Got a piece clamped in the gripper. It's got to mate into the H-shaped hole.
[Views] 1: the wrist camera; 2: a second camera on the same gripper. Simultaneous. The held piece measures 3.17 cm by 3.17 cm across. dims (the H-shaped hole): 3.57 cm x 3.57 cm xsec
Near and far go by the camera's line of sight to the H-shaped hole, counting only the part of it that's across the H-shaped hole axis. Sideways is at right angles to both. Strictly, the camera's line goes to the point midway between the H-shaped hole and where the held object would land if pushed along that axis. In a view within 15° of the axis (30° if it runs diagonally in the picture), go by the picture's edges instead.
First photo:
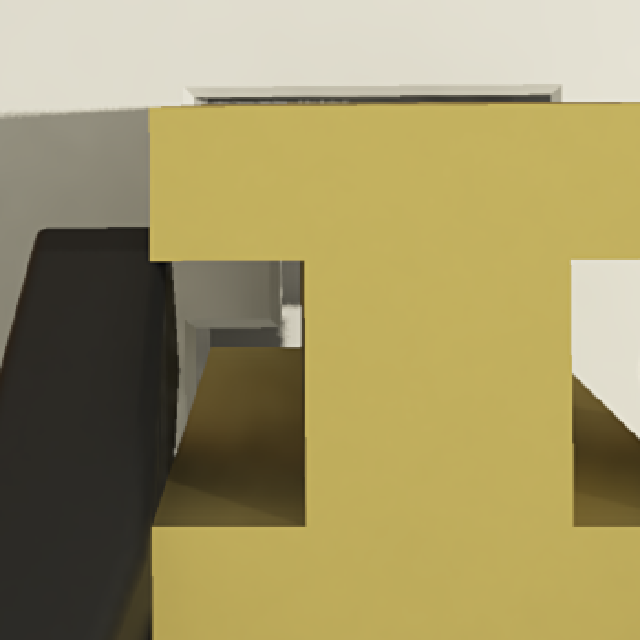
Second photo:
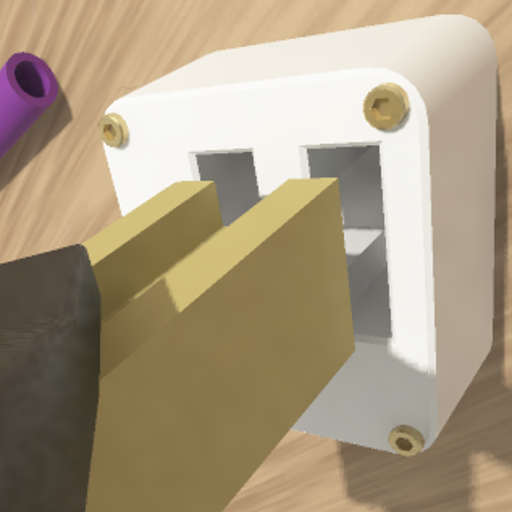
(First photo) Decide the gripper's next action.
It's lined up and straight, so slide it straight in.
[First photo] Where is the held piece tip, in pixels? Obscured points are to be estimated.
[376, 269]
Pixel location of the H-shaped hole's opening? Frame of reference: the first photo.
[373, 275]
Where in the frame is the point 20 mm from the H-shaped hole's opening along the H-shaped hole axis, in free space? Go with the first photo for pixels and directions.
[384, 298]
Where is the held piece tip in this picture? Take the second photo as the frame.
[264, 264]
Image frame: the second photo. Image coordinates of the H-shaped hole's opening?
[289, 247]
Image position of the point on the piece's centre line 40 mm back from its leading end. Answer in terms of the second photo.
[130, 383]
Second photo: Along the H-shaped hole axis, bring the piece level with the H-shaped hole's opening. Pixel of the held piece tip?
[283, 247]
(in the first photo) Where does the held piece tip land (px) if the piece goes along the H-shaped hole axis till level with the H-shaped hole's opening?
[373, 262]
